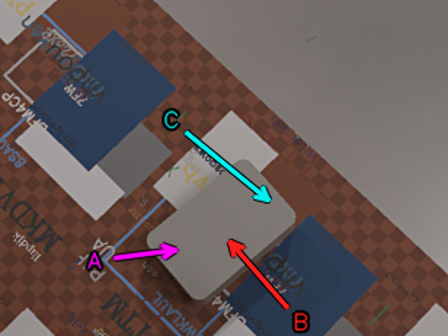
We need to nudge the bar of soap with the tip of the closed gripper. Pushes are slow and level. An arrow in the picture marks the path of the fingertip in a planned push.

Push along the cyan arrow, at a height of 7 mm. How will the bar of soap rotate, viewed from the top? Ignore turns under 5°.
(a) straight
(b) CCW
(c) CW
c
